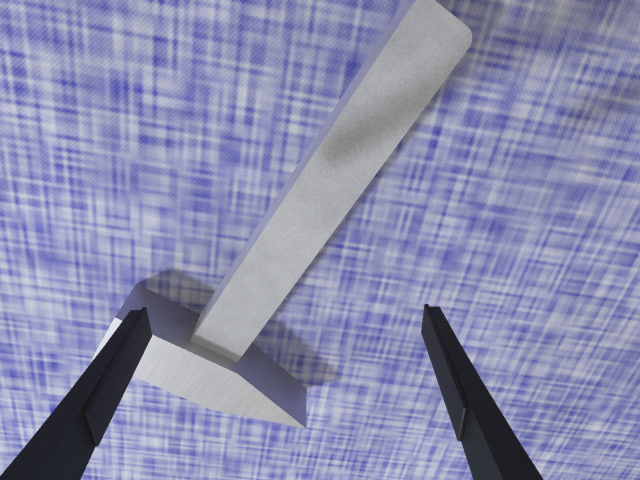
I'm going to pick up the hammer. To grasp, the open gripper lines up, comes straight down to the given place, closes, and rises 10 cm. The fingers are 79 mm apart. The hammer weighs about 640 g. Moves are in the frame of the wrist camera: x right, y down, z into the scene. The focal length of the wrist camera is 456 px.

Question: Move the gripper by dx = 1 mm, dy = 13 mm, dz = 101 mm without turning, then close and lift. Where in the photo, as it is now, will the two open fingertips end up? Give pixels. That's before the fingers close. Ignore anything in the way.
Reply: (225, 311) and (380, 309)

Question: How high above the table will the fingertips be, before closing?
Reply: 9 mm

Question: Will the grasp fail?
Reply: Yes.

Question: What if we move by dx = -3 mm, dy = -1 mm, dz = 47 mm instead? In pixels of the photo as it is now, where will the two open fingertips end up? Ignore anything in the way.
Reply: (187, 296) and (388, 294)
